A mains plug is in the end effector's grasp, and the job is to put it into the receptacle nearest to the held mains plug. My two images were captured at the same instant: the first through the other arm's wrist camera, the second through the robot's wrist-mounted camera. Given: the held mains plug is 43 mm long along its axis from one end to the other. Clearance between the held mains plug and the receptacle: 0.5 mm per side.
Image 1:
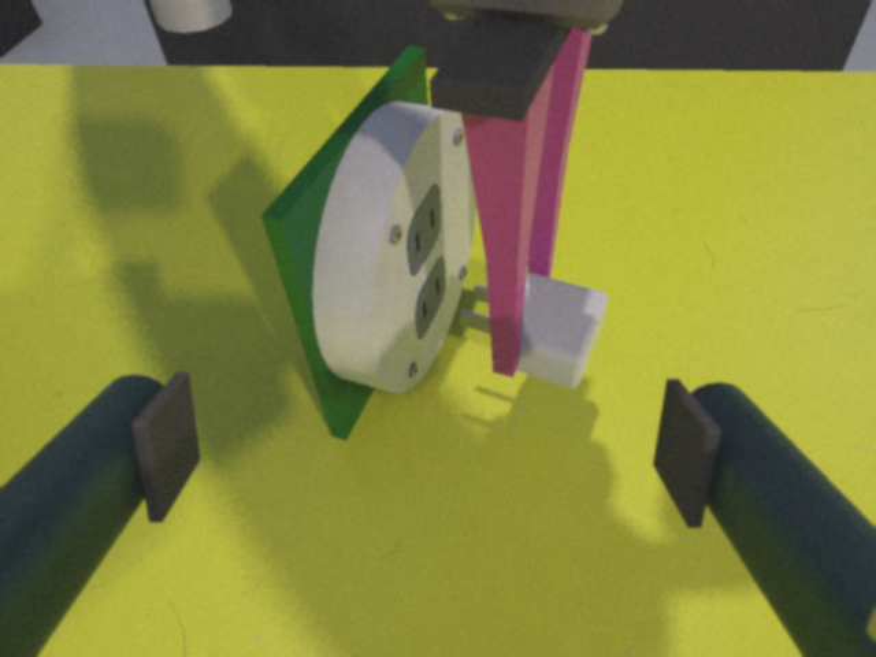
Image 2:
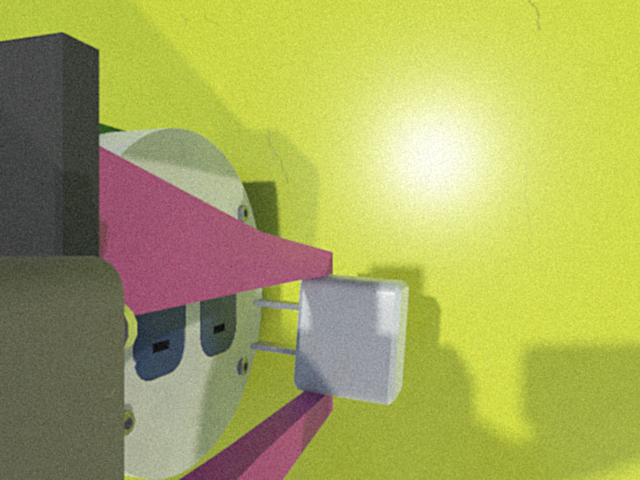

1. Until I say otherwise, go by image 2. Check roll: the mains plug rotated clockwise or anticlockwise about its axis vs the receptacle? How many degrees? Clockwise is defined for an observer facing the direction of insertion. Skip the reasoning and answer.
0 degrees
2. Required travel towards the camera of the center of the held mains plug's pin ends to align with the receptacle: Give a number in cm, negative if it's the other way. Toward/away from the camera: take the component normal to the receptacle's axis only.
-0.42
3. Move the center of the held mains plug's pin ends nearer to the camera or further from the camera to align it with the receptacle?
Further
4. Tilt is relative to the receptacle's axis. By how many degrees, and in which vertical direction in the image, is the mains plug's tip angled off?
4° up
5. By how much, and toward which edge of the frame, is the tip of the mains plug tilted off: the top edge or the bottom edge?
4° toward the top edge
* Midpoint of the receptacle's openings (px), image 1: (431, 297)
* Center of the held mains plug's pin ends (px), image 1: (467, 304)
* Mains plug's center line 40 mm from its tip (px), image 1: (583, 337)
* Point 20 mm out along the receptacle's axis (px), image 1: (485, 310)
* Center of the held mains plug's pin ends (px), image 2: (256, 323)
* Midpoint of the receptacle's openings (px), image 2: (219, 308)
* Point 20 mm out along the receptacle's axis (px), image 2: (278, 310)
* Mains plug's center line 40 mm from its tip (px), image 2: (389, 339)
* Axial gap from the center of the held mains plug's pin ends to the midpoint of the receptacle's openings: 1.48 cm
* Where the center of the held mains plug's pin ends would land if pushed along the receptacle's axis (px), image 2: (211, 320)
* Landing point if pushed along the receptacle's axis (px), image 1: (426, 294)
